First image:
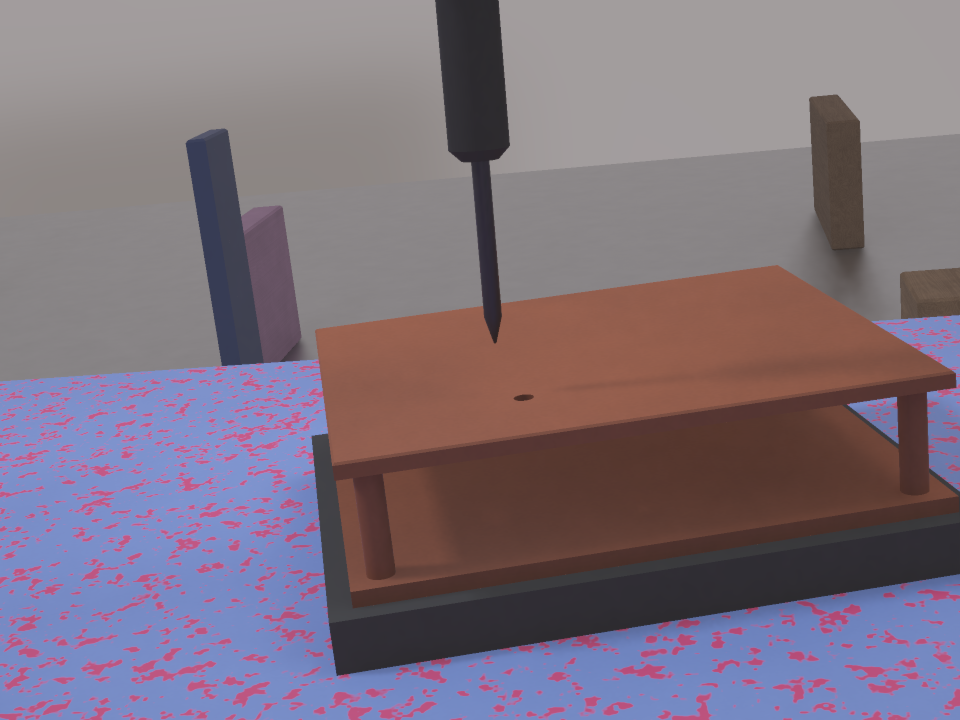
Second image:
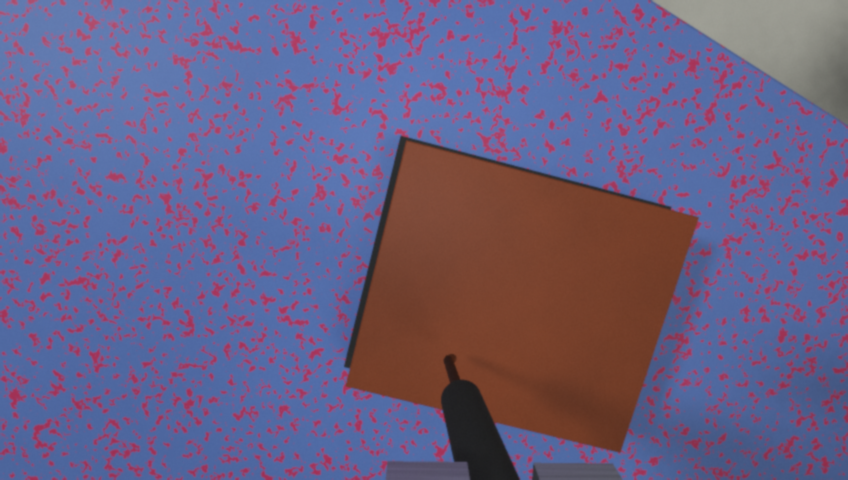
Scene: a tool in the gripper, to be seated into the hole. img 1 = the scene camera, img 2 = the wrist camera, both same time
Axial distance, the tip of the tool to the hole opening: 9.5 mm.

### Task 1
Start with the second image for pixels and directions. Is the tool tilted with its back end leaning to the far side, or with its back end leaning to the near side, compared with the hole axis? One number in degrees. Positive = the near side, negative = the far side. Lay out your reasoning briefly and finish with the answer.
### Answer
If it were straight, the tool would be seen about 21° from end-on
It's seen about 20° from end-on
Its back end leans 21 - 20 = 1° to the near side, so its tip points to the far side
Answer: +1
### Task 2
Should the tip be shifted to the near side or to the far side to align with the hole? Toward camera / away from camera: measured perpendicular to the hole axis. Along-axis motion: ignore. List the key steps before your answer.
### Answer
The second image: tip at [446, 355], hole at [451, 358]
The first image: tip at [495, 343], hole at [523, 397]
Let g be the gap along the axis, d the offset away from the second image's camera, and s the offset to the right in the second image
s ≈ -1.5 mm
In the second image it looks -1.2 mm out along the axis: 0.37 g + 0.93 d + 0.01 s = -1.2
In the first image it looks 10.1 mm out along the axis: 0.95 g - 0.25 d + 0.16 s = 10.1
Solving: g = 9.5 mm, d = -5.1 mm
Answer: Far side
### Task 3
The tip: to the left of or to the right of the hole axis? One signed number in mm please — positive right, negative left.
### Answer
-1.5
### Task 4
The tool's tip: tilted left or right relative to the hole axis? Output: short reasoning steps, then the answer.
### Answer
Tip at [446, 355]
50 mm back along its center line: [471, 430]
If it were straight, that would be at [461, 439]
The difference has a component of 11.6 px right
At about 4.53 px/mm, that's 11.6 / 4.53 = 2.6 mm
Its back end leans asin(2.6 / 50) = 3° that way, so its tip points left
Answer: Left
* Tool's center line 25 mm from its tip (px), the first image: [483, 201]
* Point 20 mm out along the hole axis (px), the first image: [512, 287]
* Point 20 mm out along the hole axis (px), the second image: [456, 382]
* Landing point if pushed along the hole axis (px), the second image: [444, 346]
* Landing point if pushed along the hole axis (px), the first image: [500, 394]
